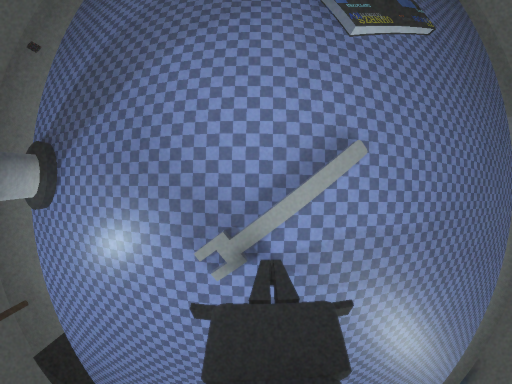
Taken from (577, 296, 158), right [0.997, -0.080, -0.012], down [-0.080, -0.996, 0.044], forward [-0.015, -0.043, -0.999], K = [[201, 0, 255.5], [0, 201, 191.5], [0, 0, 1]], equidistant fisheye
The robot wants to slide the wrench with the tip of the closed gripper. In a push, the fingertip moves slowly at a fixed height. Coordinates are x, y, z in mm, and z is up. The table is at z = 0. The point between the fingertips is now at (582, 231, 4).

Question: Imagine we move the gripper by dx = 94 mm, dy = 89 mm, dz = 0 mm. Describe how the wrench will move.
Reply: It slides along with almost no turn.

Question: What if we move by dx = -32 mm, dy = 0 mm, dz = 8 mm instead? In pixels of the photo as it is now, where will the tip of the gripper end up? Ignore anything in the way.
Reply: (230, 268)
